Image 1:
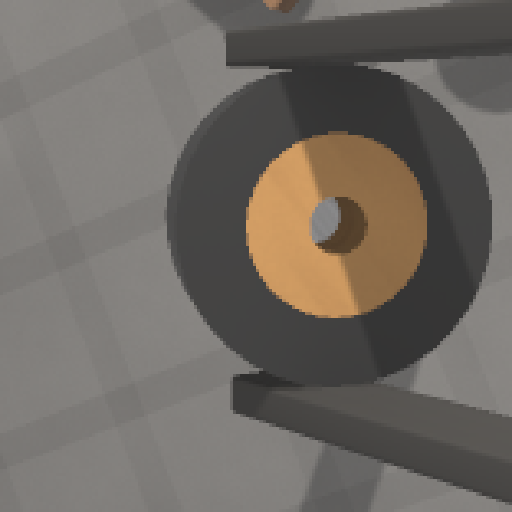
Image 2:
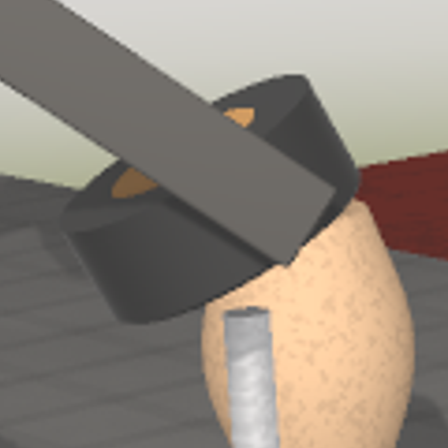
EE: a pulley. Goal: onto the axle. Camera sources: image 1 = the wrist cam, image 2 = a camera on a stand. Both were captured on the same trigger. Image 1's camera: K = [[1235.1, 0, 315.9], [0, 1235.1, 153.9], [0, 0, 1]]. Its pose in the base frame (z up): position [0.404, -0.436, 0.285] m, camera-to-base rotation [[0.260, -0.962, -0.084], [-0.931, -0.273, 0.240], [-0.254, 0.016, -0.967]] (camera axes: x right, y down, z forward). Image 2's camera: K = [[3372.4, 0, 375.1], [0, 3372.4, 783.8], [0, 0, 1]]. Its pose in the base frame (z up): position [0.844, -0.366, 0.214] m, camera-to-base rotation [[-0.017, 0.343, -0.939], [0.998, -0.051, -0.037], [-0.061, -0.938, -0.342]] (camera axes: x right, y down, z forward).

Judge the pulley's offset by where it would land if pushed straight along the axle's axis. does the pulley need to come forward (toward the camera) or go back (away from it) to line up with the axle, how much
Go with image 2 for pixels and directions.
back, 2.1 mm

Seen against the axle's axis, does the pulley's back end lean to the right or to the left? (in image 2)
Left

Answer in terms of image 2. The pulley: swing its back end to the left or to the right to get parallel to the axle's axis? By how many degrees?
Right, 26°

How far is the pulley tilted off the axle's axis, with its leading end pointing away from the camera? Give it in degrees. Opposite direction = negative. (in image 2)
5
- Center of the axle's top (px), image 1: [325, 225]
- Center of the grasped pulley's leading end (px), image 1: [313, 216]
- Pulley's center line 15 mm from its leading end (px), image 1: [337, 225]
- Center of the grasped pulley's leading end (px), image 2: [238, 248]
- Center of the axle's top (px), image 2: [246, 312]
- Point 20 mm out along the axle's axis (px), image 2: [235, 168]
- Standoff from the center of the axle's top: 9.4 mm
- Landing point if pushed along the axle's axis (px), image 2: [243, 315]
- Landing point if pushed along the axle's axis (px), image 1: [330, 211]

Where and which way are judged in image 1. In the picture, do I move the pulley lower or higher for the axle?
Move it lower in the picture.

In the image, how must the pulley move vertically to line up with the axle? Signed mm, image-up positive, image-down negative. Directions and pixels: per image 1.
-2.0 mm
